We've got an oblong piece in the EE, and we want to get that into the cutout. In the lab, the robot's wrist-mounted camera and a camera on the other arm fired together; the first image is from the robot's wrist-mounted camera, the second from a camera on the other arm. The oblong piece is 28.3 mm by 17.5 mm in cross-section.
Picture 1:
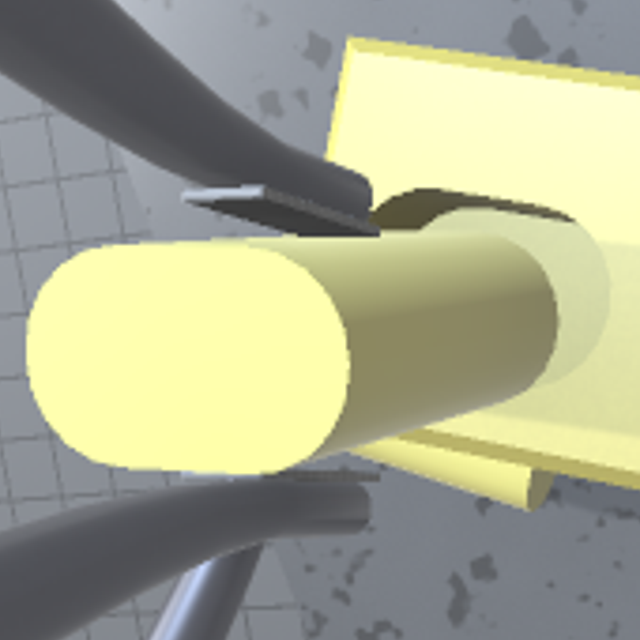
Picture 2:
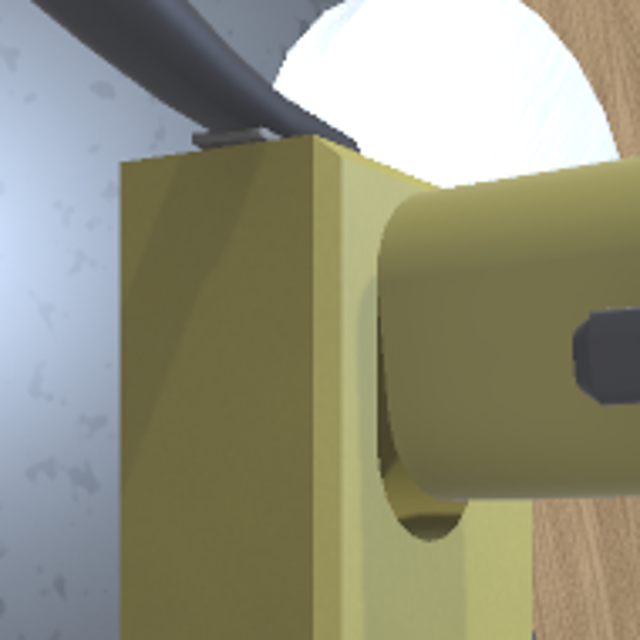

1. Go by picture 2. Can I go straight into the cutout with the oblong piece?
No. Tilt the oblong piece's rear end 8.9° farther from the camera, pivoting on its tip. Turn it 8.4° clockwise, as seen from its rear end. Move the oblong piece 3 mm down in the image and 4 mm farther from the camera. Then guide it straight in.
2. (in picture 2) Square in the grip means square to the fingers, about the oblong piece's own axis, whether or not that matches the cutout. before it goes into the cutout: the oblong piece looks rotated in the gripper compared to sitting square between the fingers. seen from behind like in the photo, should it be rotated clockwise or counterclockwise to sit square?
counterclockwise
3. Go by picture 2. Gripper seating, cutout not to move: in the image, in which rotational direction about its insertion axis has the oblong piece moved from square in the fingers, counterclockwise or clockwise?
Clockwise
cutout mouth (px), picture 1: x=473, y=287
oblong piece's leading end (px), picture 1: x=427, y=318
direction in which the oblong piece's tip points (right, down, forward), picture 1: [0.33, -0.13, 0.94]
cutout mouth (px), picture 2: x=428, y=384
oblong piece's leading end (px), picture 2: x=444, y=347
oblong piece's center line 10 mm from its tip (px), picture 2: x=533, y=339
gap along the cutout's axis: 4 mm
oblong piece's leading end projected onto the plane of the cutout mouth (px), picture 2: x=407, y=350
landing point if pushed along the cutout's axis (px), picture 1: x=440, y=321
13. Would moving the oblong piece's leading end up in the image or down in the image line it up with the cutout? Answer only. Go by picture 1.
up
